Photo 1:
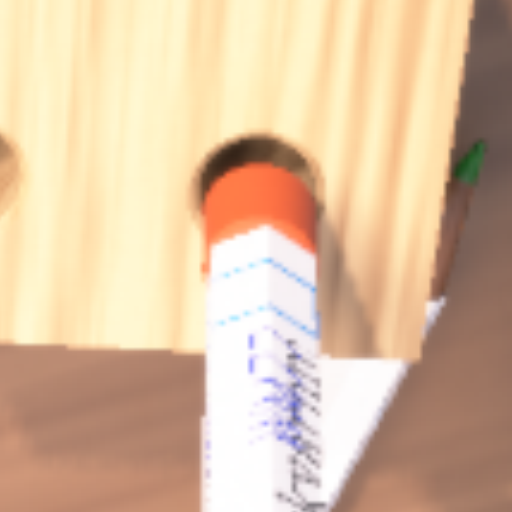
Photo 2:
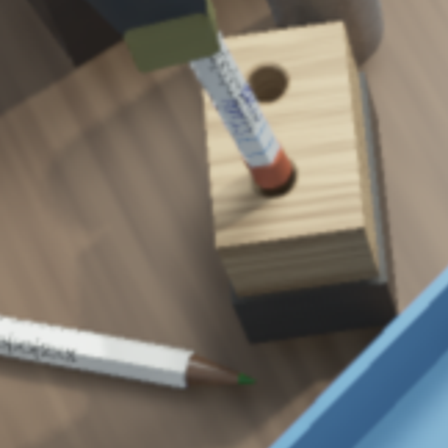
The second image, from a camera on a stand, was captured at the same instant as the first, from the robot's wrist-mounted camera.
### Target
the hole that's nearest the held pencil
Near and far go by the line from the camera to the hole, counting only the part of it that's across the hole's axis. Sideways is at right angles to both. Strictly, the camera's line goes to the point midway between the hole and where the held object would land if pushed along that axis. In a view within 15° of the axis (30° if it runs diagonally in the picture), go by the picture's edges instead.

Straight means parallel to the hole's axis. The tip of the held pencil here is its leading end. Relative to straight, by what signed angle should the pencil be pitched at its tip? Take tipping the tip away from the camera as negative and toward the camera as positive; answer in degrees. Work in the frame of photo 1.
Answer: -4.4°

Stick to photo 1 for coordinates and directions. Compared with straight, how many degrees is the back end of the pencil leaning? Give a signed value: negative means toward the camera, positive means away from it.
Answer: +4.4°

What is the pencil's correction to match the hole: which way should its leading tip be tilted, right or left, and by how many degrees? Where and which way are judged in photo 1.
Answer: Left, 6.0 degrees

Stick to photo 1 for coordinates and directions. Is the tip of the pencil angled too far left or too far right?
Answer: Too far right
